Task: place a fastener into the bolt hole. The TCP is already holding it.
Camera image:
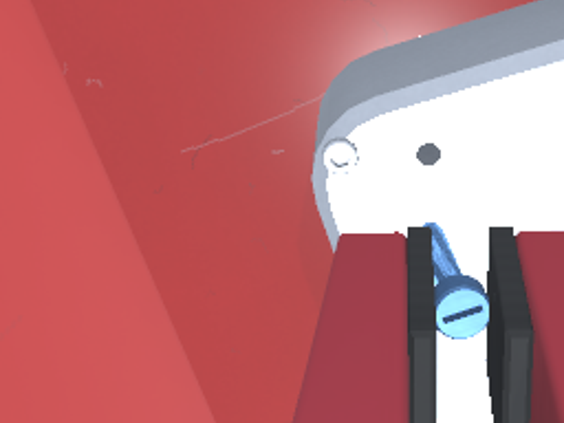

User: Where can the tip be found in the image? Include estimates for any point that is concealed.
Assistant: (429, 233)
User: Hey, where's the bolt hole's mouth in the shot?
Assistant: (428, 154)
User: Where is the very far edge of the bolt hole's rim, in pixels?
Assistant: (430, 166)
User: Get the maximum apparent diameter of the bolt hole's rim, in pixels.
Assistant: 25 px
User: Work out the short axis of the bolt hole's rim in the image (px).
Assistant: 23 px
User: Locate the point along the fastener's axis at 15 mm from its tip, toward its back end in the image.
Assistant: (454, 295)
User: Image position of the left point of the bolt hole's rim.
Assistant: (416, 156)
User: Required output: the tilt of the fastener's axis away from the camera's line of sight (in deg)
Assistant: 25.3 degrees
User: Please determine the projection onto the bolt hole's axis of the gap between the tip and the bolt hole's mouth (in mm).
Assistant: 30.2 mm
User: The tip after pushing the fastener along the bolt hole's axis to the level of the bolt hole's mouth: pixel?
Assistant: (418, 138)
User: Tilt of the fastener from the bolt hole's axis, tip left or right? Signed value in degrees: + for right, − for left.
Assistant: -6.6
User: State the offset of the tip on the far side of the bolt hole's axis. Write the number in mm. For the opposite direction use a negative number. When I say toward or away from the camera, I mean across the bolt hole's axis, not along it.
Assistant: -2.3
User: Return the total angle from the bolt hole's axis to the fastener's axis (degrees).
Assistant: 6.6 degrees
